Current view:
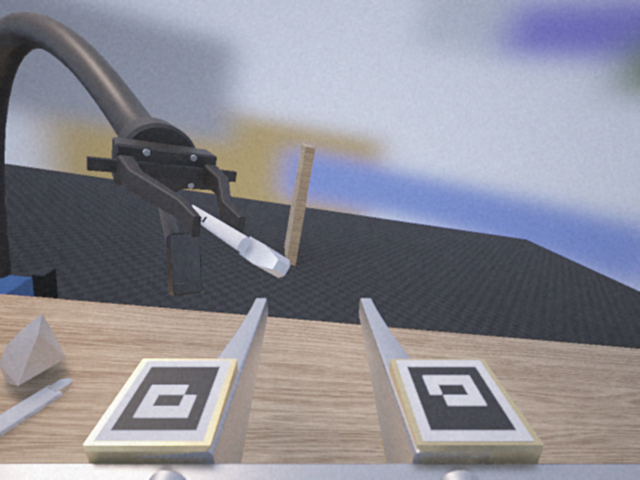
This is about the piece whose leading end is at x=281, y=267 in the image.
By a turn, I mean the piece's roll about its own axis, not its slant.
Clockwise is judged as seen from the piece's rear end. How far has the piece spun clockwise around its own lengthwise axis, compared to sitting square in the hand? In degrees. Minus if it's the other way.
-30
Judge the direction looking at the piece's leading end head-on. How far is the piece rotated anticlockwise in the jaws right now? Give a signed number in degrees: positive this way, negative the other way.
-30
